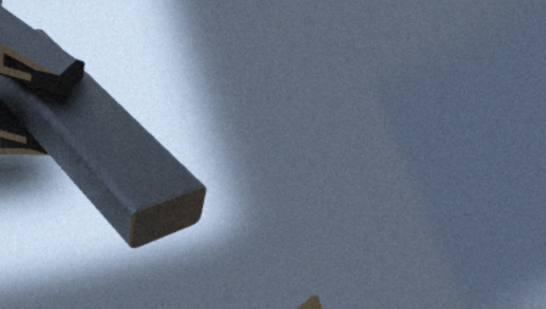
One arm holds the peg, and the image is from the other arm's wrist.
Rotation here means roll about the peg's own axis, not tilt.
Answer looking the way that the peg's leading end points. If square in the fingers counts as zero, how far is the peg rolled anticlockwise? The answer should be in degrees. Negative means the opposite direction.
-7

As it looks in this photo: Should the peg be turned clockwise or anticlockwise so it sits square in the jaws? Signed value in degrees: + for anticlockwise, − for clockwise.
-7

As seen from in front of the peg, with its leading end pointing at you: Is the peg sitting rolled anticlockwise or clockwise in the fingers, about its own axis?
Anticlockwise
